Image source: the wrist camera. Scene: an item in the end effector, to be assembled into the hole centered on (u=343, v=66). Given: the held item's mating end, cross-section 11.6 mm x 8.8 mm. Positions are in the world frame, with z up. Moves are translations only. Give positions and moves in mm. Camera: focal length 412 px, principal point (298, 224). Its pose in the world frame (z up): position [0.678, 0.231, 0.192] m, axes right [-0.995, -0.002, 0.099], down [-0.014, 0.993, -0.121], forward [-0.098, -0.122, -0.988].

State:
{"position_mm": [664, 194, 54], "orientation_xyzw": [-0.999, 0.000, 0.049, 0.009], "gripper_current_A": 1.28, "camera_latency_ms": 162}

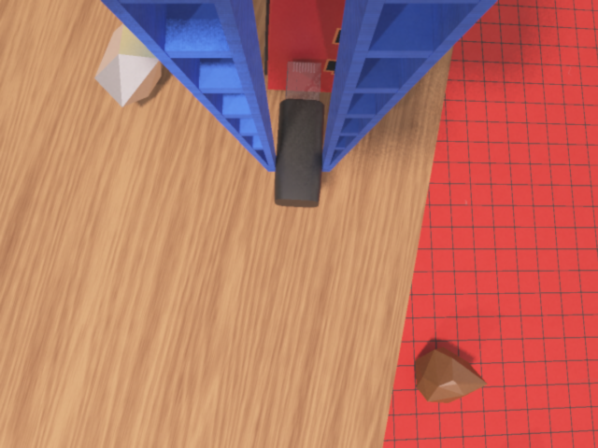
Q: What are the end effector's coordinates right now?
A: [664, 194, 54]

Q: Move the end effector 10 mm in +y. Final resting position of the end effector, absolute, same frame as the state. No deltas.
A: [664, 204, 54]

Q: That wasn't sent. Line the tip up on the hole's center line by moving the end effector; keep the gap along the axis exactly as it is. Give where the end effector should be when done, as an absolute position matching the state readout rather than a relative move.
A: [649, 194, 51]
